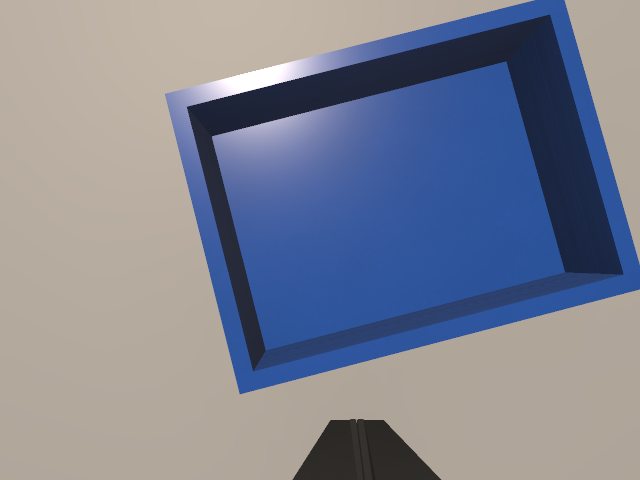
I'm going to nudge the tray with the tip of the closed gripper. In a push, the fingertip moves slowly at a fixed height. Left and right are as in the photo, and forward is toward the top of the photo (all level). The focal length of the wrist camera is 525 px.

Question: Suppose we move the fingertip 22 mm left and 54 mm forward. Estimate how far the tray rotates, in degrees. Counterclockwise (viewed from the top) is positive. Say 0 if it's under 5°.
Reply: -33
